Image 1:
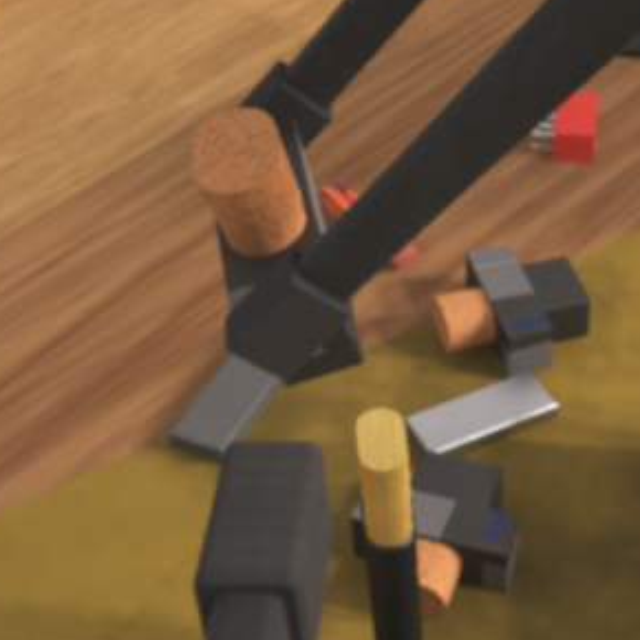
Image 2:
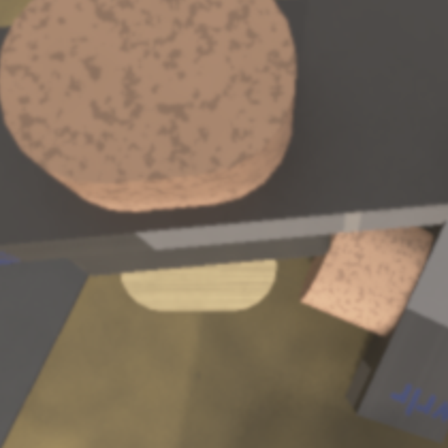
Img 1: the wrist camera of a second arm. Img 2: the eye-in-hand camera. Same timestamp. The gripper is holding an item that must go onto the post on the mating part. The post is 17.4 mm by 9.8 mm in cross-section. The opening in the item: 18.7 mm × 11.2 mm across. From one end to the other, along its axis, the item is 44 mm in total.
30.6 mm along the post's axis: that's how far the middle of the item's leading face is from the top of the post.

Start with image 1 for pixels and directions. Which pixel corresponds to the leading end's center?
[316, 331]
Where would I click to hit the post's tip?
[381, 439]
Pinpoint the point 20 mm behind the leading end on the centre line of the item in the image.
[282, 256]
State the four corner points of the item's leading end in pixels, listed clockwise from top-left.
[268, 299], [345, 276], [366, 364], [285, 388]
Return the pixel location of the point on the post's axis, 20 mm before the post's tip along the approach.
[375, 366]
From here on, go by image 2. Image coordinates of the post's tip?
[198, 266]
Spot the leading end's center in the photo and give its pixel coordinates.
[200, 184]
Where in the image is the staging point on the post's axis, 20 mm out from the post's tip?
[201, 285]
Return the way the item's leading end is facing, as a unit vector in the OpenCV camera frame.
[0.10, 0.21, 0.97]
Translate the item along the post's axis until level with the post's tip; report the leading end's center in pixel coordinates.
[195, 173]
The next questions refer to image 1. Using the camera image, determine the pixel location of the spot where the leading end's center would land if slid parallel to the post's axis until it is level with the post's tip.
[330, 444]
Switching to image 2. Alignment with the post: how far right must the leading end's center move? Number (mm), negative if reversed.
0.3
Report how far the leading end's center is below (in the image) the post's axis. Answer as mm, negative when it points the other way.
-10.3
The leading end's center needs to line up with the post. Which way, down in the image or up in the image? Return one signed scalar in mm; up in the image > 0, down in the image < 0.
-10.3
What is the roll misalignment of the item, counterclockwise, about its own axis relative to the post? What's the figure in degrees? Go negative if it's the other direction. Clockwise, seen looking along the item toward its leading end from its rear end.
5
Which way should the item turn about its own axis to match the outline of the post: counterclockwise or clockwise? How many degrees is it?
clockwise, 5°
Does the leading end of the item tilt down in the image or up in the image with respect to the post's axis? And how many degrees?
down, 12°
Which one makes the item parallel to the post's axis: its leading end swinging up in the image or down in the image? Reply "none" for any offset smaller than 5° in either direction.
up
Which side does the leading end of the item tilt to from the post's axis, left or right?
right
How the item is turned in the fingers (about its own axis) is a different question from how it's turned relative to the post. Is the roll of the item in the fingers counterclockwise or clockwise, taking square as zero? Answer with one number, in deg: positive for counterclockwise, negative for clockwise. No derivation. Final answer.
4
